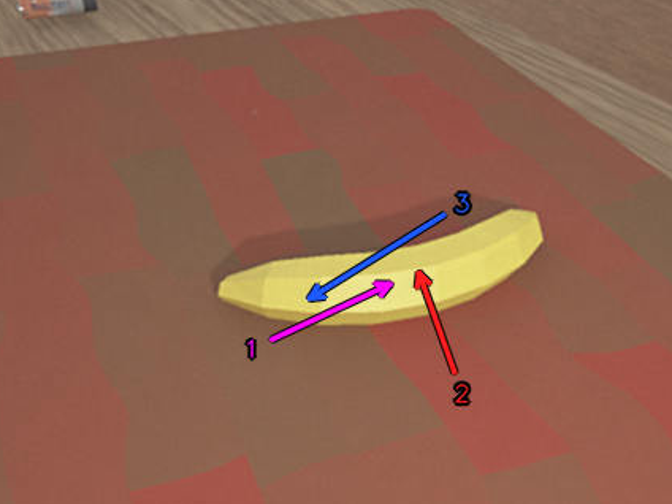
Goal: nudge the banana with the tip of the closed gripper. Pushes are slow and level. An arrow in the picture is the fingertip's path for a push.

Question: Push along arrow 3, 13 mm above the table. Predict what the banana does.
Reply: It slides, and turns counterclockwise by about 15° (seen from above).
